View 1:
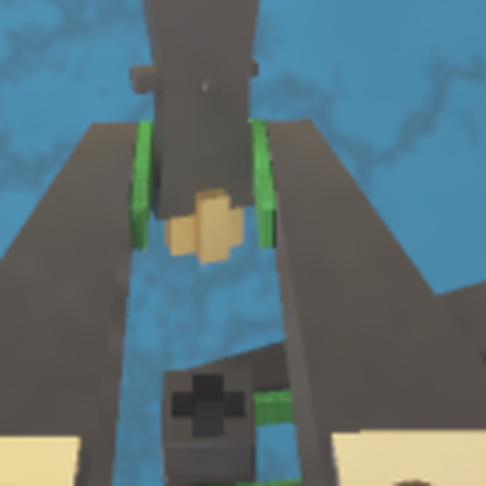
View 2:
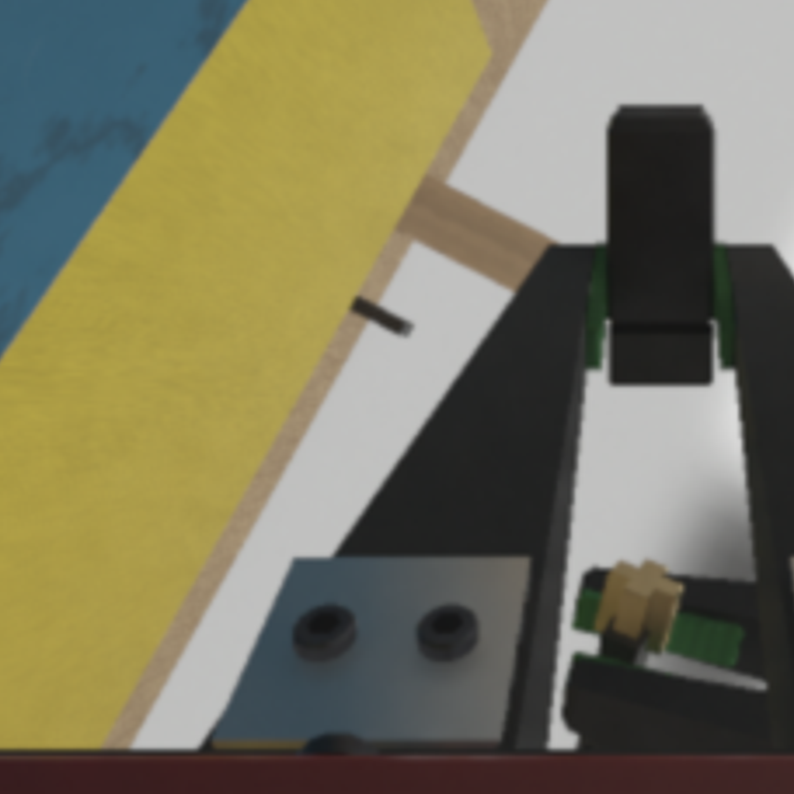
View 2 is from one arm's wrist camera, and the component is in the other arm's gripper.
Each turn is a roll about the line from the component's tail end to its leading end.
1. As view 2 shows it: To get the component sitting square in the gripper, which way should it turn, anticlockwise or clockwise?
Anticlockwise
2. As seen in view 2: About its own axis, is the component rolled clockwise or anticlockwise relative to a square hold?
Clockwise
